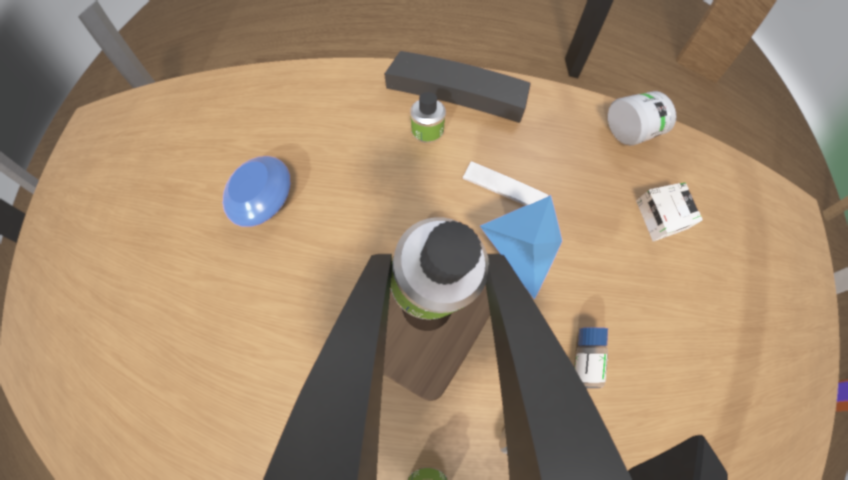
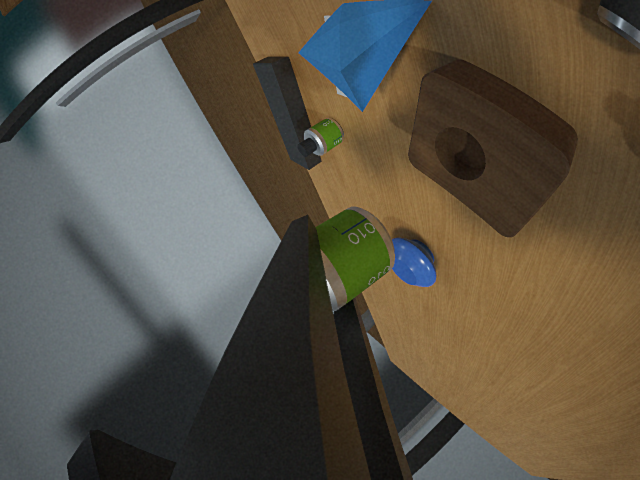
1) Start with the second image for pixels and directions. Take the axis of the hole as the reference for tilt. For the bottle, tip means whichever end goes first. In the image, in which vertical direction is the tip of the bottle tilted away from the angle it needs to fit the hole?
Down
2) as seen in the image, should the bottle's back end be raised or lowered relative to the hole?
it should be lowered.
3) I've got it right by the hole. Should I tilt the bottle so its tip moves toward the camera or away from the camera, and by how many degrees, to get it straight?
Tip toward the camera, 5.8°
